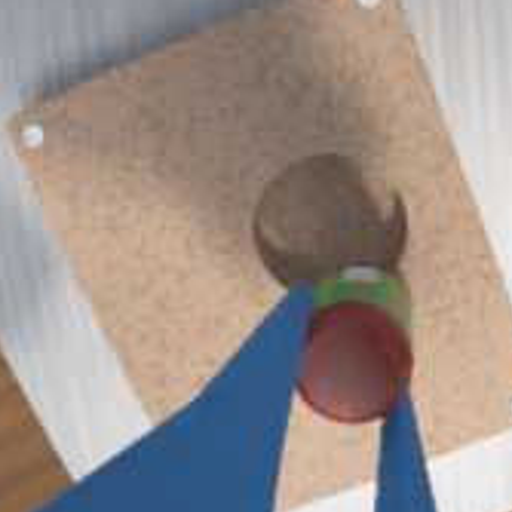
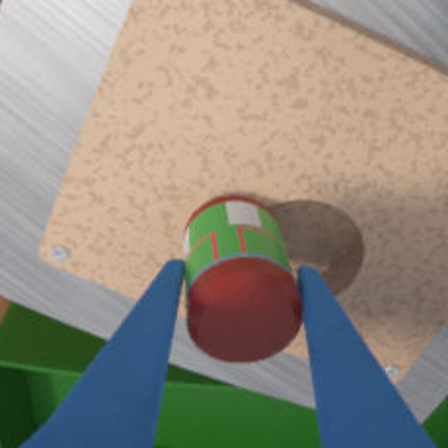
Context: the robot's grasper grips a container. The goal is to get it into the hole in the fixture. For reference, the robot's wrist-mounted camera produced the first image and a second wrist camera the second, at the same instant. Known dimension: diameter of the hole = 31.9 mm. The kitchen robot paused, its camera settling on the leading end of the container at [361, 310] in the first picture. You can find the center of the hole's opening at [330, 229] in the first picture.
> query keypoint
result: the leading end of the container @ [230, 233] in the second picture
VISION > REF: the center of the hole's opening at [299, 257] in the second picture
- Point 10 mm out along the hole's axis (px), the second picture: [302, 281]
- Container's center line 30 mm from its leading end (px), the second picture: [243, 309]
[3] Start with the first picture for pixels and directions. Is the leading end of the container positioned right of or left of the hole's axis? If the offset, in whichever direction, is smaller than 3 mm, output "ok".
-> Right
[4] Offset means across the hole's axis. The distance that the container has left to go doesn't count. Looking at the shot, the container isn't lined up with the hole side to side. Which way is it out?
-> Right
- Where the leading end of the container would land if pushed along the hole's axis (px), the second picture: [230, 229]
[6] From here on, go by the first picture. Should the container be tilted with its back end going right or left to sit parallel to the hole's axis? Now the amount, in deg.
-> Right, 6 degrees
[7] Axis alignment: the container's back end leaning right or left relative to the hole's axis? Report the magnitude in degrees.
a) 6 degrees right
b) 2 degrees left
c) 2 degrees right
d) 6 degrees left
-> d
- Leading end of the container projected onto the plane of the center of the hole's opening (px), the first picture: [361, 307]
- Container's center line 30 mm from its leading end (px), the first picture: [352, 361]
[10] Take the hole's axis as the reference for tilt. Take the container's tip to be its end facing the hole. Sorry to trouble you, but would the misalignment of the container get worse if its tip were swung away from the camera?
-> Yes
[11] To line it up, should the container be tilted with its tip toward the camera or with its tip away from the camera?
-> Tilt it 3° with its tip toward the camera.
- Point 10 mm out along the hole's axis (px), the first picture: [331, 243]
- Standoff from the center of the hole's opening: 1.8 mm
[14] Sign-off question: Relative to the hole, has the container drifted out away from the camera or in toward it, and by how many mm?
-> Out away from the camera, 17.5 mm
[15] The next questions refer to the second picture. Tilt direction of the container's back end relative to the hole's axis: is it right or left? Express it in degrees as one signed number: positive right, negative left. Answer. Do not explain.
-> 6
